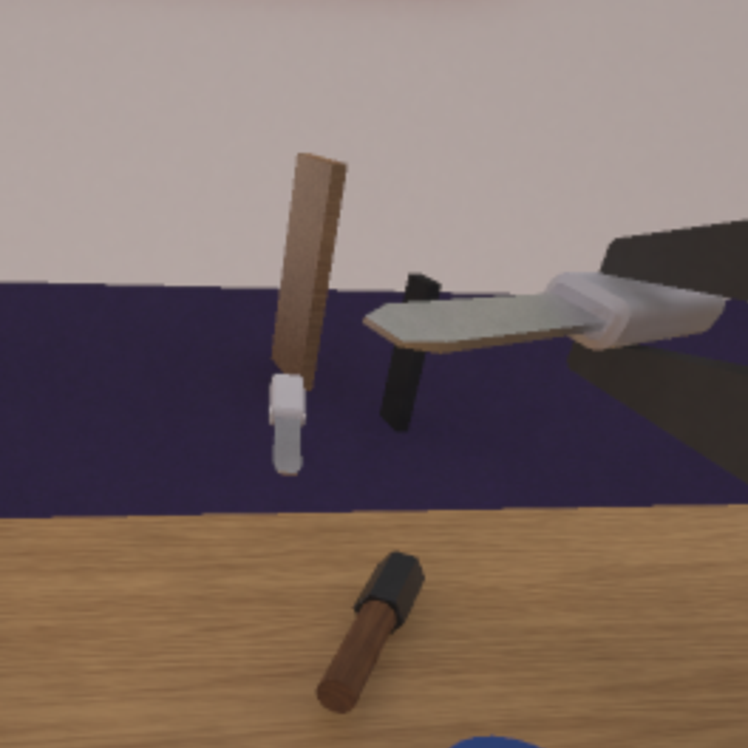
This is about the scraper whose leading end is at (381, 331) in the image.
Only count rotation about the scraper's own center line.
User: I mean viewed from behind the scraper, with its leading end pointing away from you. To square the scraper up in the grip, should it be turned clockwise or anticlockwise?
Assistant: Clockwise
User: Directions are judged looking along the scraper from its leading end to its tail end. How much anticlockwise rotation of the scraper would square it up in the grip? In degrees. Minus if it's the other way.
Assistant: +14.3
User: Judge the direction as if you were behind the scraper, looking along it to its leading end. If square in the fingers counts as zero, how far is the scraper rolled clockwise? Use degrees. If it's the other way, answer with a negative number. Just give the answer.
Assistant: -14.3
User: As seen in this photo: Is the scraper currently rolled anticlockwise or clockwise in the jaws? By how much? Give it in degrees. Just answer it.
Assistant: 14.3° clockwise
